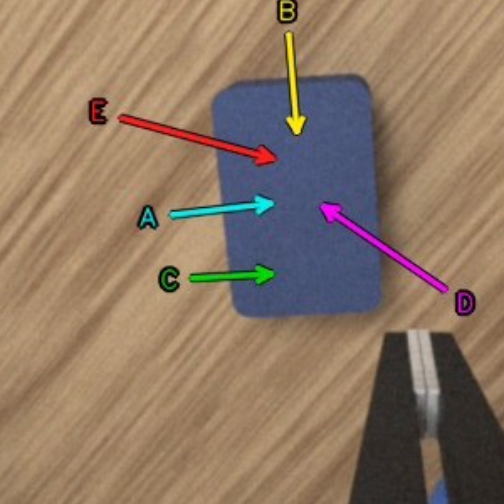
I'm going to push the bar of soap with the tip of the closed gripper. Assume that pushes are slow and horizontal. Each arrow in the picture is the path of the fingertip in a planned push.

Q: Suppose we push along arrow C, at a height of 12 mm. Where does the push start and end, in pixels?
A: From (191, 278) to (271, 273)

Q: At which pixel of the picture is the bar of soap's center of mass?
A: (301, 194)

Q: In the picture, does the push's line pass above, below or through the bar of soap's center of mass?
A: Below it

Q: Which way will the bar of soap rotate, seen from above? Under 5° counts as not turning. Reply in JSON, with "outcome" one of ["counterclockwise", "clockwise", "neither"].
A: {"outcome": "counterclockwise"}
